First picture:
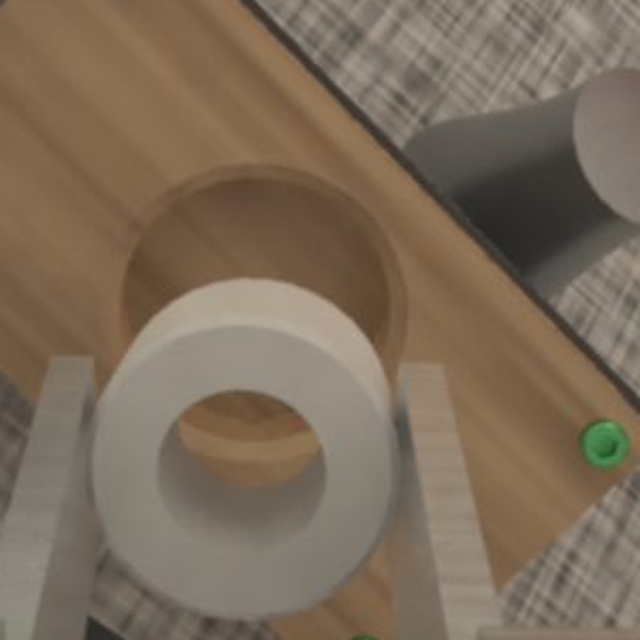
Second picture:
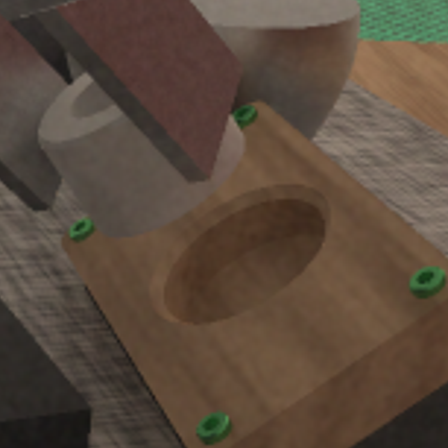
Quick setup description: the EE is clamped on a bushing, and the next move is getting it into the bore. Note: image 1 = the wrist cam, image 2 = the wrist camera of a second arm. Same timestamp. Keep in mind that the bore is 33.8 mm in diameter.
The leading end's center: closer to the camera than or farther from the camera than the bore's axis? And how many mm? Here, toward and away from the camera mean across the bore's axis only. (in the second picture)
Closer, 4 mm

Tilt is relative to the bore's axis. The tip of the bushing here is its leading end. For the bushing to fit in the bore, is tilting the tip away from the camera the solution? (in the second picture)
Yes

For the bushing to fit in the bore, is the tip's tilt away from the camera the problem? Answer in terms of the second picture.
No

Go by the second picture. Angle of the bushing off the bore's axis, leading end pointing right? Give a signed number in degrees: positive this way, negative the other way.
+0.3

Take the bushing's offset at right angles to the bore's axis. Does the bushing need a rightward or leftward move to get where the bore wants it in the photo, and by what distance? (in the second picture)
Rightward, 4 mm

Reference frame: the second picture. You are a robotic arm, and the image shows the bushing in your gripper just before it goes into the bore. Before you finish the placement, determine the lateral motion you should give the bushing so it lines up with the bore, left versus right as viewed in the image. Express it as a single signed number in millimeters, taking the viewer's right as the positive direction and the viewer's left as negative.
+4 mm
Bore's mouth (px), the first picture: (254, 315)
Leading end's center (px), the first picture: (251, 415)
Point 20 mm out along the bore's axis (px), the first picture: (254, 360)
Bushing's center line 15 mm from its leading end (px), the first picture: (244, 456)
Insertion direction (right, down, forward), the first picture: [-0.01, -0.19, 0.98]
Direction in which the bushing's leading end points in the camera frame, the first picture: [0.04, -0.14, 0.99]
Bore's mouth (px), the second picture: (237, 252)
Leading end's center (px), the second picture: (169, 181)
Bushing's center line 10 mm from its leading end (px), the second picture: (140, 135)
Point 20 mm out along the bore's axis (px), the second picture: (187, 170)
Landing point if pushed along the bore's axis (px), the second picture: (226, 272)
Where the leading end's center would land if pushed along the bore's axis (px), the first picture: (252, 358)

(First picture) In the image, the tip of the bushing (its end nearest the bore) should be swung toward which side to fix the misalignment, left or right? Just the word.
left

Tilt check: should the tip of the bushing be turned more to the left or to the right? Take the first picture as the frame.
left
